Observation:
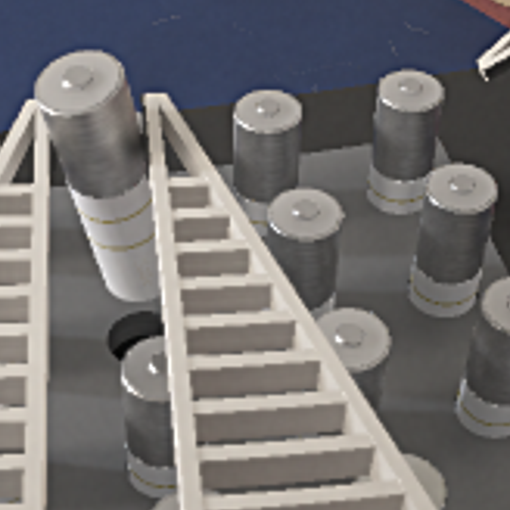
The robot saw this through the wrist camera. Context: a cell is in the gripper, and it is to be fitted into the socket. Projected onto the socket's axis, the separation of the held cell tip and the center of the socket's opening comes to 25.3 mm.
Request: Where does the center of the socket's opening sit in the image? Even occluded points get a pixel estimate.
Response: (144, 338)
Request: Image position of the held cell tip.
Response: (143, 271)
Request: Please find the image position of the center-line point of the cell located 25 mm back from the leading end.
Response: (113, 184)
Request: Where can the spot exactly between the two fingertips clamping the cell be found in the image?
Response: (97, 106)
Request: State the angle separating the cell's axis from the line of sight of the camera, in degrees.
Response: 38
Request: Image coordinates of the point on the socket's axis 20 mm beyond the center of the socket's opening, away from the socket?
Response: (140, 271)
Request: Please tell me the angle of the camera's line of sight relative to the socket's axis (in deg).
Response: 40
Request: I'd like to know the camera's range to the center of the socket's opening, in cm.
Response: 24.0 cm
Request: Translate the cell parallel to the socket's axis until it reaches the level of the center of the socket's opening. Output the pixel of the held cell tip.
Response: (147, 357)
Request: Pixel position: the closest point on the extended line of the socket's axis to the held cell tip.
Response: (139, 252)
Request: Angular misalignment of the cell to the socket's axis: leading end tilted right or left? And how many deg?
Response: 10° right
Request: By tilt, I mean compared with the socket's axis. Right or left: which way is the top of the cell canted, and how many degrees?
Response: Left, 10 degrees
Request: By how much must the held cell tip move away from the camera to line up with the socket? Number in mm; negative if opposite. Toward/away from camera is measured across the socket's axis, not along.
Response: 5.0
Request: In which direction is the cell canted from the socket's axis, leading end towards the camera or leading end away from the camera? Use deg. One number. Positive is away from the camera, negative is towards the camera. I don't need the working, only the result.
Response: 6
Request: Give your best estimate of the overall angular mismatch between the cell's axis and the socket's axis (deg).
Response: 11
